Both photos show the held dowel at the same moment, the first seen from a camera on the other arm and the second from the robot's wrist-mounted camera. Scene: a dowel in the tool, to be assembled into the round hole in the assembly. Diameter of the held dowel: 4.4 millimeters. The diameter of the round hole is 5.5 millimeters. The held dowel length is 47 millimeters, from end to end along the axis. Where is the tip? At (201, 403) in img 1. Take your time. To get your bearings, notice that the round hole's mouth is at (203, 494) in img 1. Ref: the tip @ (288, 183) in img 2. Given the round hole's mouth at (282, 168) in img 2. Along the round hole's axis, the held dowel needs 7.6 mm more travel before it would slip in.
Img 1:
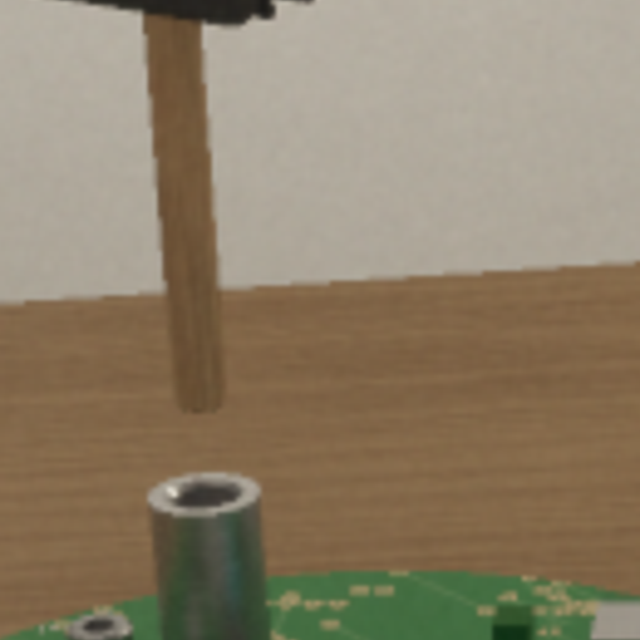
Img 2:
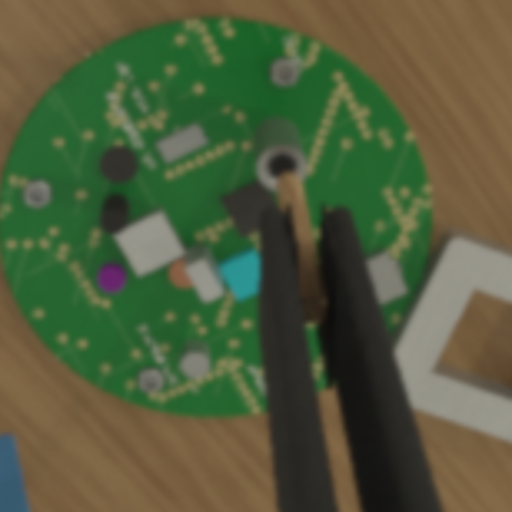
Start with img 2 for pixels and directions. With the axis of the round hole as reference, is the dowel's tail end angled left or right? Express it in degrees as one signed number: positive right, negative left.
-1
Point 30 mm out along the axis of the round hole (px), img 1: (172, 133)
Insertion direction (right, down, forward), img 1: [0.05, 0.89, 0.46]
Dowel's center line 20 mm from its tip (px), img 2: (297, 230)
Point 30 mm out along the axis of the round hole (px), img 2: (295, 234)
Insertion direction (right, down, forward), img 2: [-0.01, -0.32, 0.95]
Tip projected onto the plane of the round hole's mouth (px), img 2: (285, 168)
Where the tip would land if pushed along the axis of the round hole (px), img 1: (208, 491)
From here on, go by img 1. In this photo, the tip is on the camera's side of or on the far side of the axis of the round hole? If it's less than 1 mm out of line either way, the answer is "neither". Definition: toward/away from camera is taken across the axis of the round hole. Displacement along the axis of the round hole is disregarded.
neither
